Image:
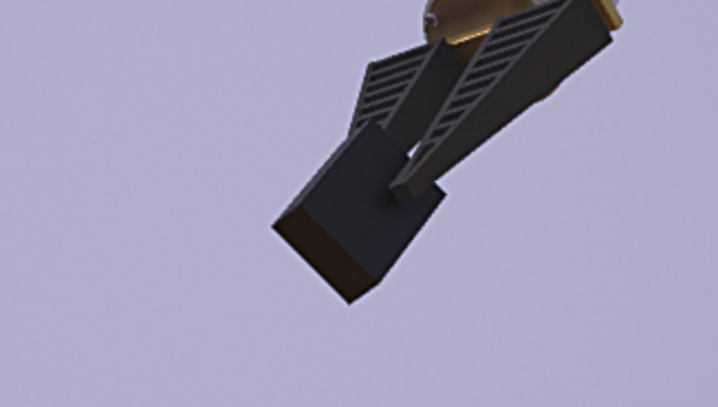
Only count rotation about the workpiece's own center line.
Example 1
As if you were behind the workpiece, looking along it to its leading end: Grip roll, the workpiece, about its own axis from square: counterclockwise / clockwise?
clockwise
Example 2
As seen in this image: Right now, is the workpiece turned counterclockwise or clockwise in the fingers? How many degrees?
17° counterclockwise
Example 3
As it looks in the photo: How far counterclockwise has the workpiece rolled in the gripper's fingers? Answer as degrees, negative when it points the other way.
17
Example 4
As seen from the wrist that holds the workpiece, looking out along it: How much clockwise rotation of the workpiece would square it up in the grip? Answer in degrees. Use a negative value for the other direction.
-17
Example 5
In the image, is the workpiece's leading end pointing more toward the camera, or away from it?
toward
